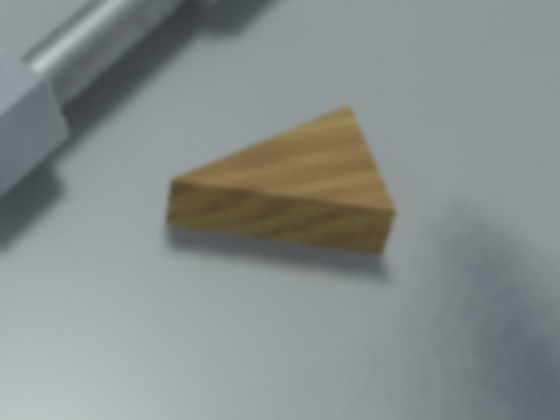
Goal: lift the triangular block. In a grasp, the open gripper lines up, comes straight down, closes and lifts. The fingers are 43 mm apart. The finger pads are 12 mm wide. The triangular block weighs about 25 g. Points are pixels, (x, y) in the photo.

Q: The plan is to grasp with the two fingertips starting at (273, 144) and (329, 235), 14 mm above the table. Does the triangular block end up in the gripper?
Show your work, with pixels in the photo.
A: Way in: clear.
The fingers overlap it by 10 mm from their tips.
Width at the pads: 36 mm
Once gripped, the pads press on it about 20° from head-on.
Weight: about 25 g
Center of mass: (300, 186), 2 mm horizontally from the middle of where it's gripped
The pads can hold that.
Answer: Yes.
